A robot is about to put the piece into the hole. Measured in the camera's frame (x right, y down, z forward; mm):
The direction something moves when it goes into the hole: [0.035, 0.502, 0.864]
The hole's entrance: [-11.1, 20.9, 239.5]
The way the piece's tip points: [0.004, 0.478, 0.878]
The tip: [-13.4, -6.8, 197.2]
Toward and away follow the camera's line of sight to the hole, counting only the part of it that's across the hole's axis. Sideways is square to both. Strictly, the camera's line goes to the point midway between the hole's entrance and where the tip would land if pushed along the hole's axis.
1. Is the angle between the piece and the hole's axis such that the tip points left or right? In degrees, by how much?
Left, 1 degree
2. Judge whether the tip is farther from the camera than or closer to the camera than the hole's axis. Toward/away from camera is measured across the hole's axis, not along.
Farther
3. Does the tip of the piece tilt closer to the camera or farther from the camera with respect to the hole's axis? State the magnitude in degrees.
Farther, 2 degrees
